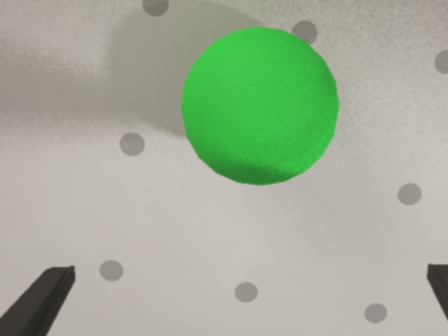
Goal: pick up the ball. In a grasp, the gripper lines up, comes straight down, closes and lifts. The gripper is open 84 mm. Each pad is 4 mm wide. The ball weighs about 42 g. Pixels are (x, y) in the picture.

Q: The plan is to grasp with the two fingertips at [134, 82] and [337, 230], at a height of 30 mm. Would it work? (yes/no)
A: no
